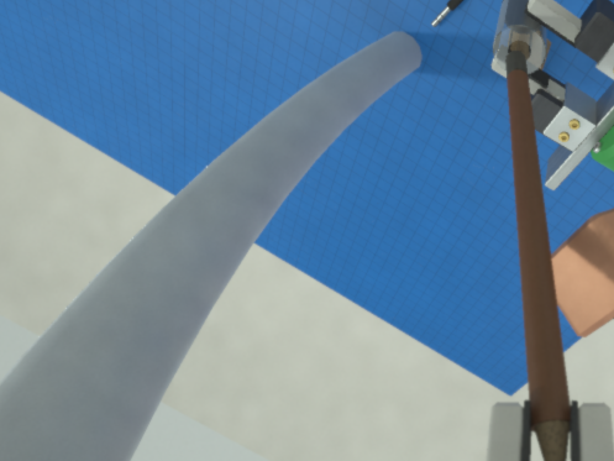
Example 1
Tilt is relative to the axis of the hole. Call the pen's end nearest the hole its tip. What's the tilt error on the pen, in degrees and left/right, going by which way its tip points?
7° left
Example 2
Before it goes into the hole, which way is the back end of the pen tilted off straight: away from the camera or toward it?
The back end is tilted 2° away from the camera.
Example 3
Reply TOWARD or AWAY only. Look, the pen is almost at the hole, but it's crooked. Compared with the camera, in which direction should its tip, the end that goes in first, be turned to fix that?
AWAY
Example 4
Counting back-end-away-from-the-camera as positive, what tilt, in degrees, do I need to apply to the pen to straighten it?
-2 degrees
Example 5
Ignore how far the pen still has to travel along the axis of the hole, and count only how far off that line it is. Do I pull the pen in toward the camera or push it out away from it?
Pull it in toward the camera, 2.0 mm.
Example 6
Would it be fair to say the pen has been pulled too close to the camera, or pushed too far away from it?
pushed
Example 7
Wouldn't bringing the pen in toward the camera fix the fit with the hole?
Yes
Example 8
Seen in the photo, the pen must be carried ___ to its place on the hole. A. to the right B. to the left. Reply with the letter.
A
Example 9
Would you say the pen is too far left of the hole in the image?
Yes
